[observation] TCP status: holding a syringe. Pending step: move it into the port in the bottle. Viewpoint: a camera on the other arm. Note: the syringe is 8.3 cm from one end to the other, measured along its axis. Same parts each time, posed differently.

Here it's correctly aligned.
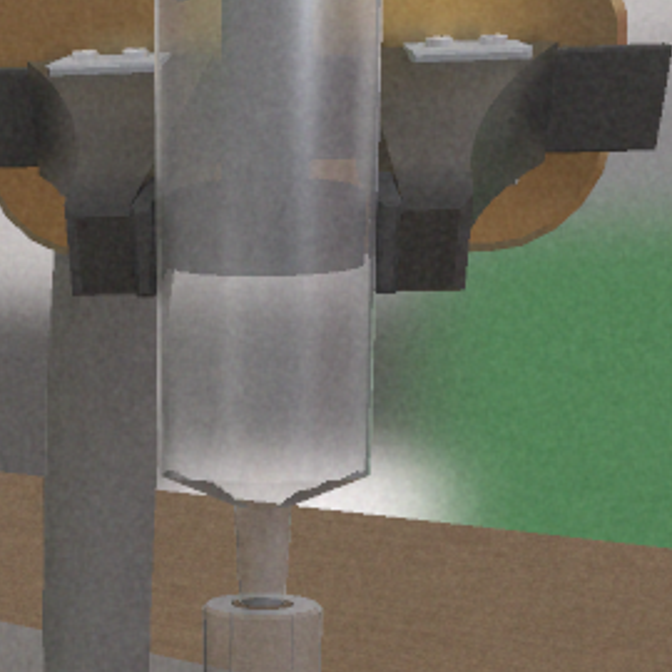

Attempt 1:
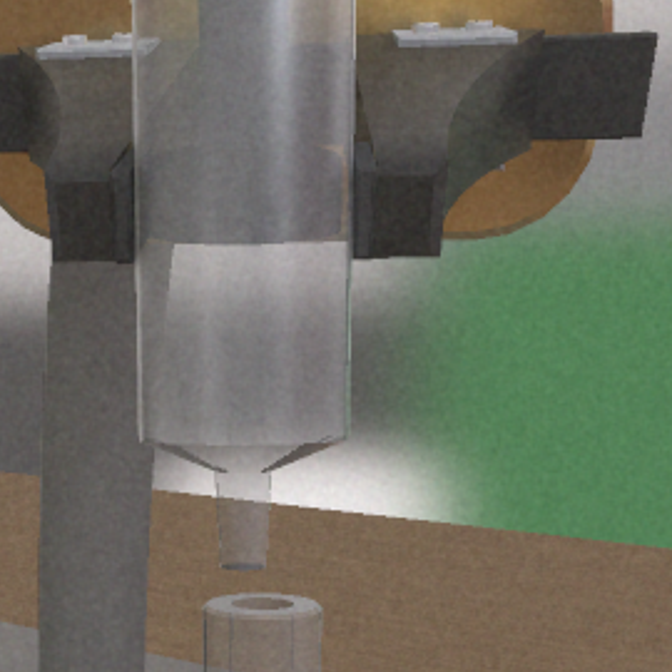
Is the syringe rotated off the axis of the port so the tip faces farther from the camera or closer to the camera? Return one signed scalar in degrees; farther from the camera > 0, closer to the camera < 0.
0
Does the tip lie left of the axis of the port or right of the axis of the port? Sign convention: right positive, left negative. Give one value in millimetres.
-1.8
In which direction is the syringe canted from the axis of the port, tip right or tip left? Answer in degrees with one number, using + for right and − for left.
0
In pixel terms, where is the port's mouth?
(262,603)
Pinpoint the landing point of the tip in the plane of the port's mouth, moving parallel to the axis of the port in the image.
(243,600)

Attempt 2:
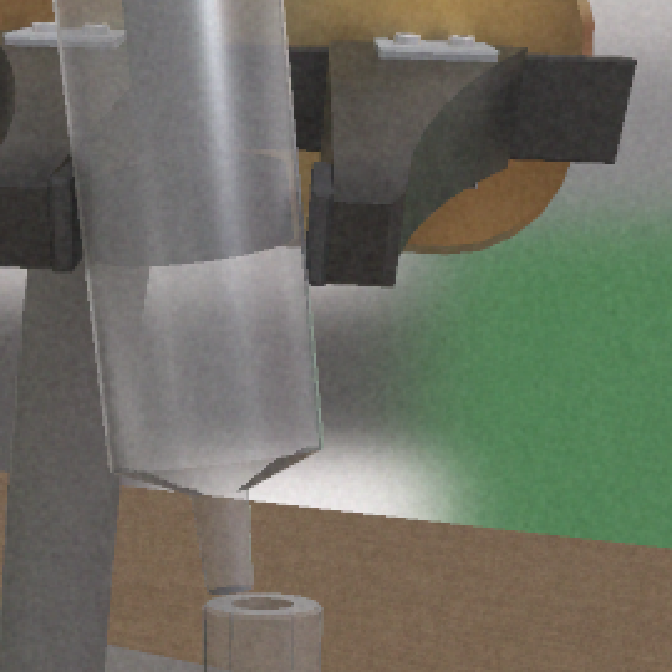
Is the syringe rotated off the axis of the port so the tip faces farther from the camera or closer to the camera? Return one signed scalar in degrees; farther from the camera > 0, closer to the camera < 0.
-1
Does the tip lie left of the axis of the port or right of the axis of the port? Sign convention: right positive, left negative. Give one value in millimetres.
-3.1
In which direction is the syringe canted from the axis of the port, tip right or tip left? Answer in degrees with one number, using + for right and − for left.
6
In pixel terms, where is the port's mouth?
(262,603)
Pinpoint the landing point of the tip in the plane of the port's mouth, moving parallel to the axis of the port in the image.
(229,607)

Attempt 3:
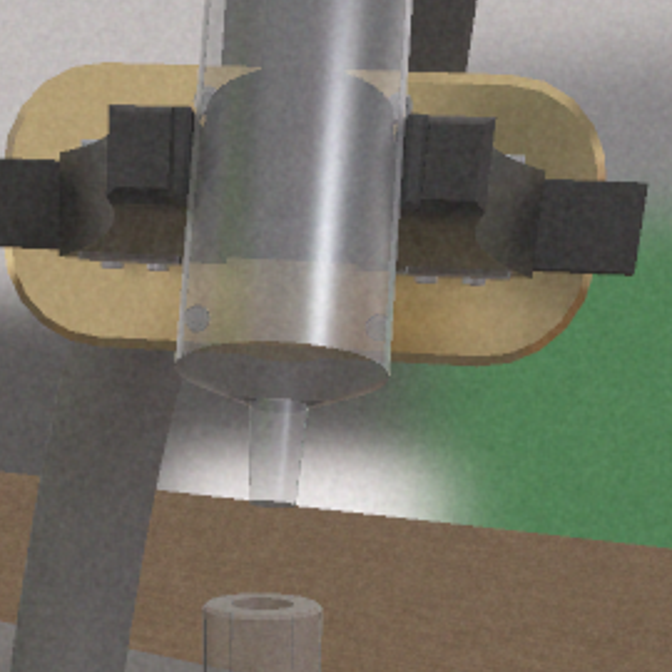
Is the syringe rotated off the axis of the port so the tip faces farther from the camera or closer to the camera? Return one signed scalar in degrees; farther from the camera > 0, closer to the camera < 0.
-15
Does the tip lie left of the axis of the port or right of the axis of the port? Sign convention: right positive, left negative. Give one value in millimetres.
0.8
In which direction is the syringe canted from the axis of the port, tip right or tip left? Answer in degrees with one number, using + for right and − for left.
-3
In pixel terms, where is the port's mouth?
(262,603)
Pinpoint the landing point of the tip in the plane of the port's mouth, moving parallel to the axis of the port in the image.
(270,608)

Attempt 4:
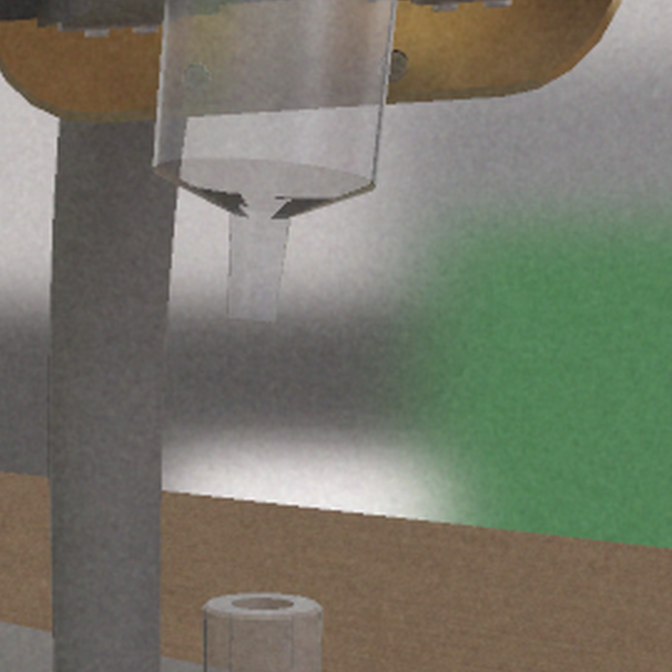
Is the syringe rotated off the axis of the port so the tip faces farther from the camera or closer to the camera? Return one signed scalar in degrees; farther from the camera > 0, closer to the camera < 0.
2
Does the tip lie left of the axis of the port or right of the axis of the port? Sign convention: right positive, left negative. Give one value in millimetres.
-1.3
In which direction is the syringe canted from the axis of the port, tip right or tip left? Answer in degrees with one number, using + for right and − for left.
-5
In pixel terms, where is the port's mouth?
(262,603)
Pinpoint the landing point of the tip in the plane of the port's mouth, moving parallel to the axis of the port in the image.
(248,604)

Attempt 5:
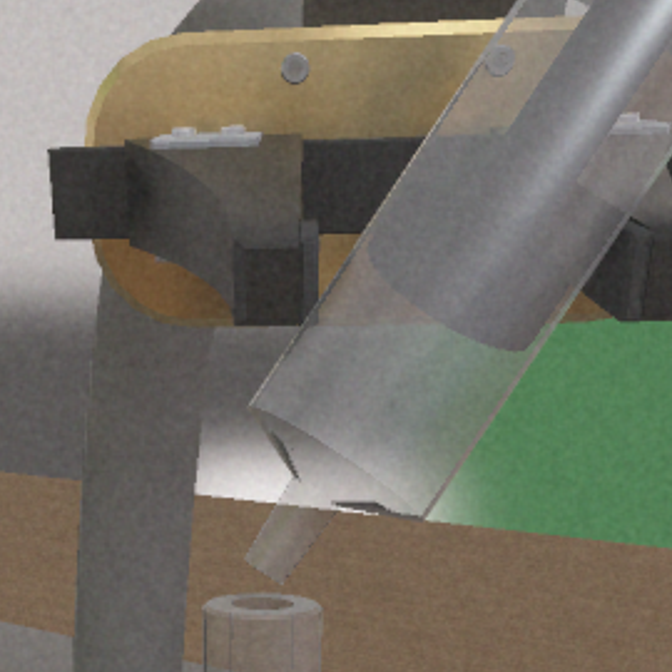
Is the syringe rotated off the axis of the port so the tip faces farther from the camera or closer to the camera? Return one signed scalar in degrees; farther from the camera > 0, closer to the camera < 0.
-8
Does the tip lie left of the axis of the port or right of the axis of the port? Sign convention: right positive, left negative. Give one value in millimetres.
0.0
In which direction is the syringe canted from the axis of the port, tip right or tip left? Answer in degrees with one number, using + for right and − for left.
-33
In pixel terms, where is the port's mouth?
(262,603)
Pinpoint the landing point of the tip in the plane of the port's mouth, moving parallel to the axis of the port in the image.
(262,603)

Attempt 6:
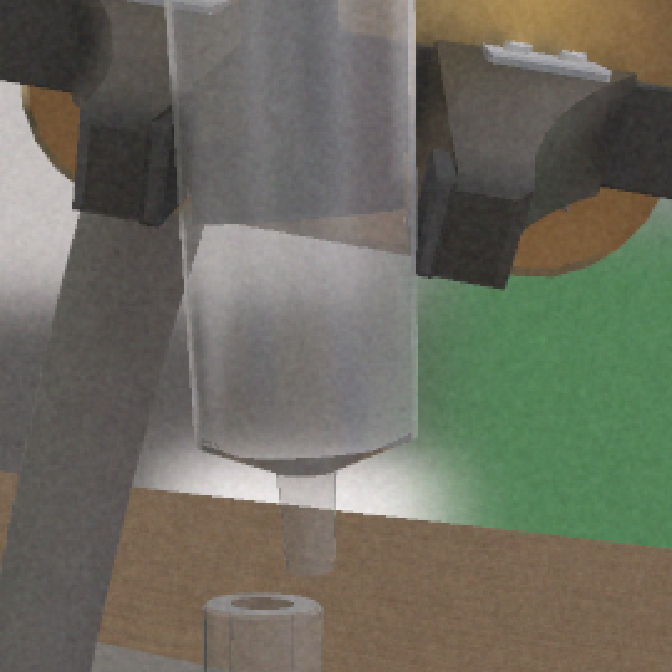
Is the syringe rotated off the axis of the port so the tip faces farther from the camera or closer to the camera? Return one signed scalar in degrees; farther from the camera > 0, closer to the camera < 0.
7
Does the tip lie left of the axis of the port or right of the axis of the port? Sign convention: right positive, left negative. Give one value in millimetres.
4.4
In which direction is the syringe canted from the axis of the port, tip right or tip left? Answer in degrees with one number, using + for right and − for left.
3
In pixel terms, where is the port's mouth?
(262,603)
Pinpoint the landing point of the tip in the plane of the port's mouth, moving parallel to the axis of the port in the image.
(309,608)

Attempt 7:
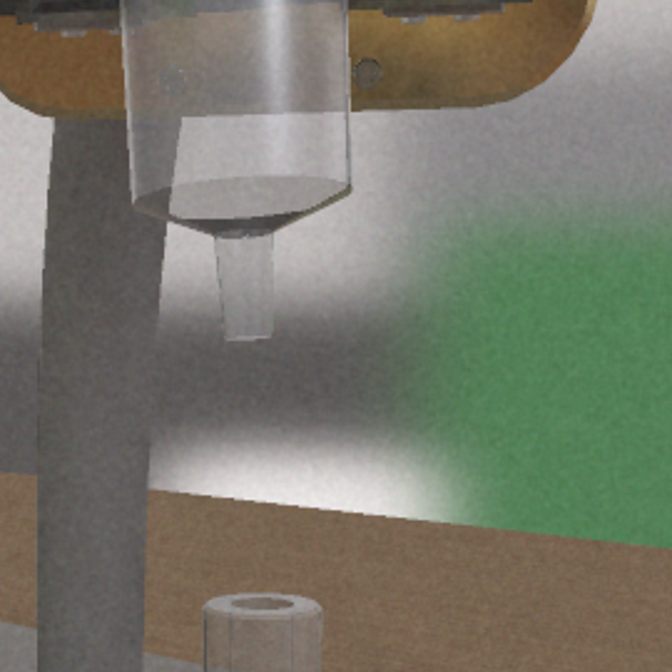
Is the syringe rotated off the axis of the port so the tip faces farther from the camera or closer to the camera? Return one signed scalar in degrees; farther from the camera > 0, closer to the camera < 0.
0
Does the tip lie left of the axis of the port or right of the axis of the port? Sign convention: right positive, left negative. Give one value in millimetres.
-1.5
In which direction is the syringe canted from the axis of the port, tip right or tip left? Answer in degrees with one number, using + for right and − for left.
3
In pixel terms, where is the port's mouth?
(262,603)
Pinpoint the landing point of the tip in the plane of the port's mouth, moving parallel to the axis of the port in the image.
(246,603)
